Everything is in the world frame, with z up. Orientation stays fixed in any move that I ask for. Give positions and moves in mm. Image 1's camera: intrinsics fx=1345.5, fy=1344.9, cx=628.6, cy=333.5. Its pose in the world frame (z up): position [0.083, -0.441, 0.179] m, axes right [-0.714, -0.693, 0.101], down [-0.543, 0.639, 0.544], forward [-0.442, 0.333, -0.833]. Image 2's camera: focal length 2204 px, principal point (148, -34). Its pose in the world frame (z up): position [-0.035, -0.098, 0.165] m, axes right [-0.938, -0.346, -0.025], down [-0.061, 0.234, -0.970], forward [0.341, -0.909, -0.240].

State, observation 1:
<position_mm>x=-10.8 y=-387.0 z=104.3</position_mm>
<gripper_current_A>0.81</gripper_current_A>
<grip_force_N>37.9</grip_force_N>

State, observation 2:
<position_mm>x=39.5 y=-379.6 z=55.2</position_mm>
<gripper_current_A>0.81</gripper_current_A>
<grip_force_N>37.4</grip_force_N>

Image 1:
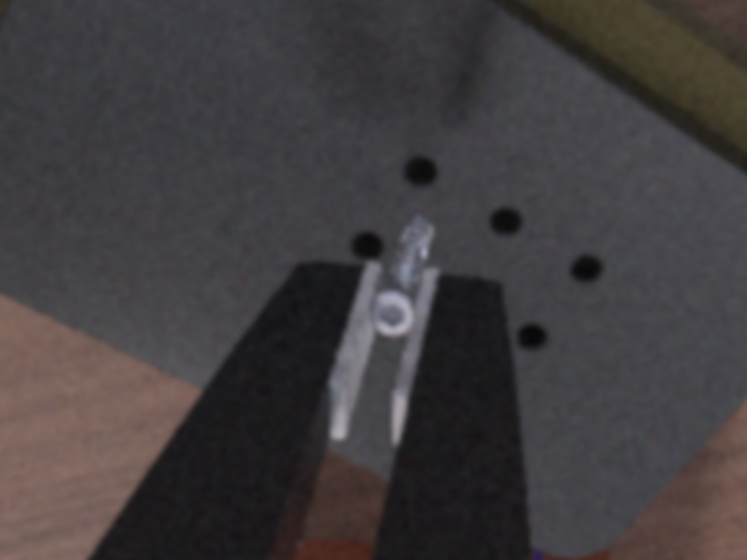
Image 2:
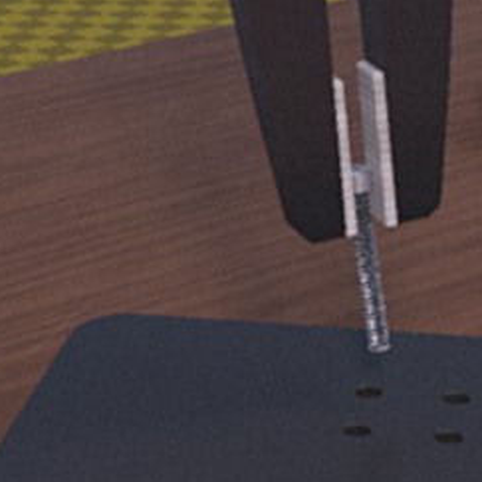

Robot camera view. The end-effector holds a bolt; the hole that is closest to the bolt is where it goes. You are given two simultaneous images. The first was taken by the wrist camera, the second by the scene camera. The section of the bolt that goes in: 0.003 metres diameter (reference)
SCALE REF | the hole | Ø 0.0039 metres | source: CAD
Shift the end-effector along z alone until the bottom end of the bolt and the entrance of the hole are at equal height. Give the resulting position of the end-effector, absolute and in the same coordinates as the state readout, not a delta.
x=39.5 y=-379.6 z=47.2
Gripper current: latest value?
0.81 A
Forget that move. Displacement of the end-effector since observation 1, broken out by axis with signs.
x=50.3 y=7.4 z=-49.1
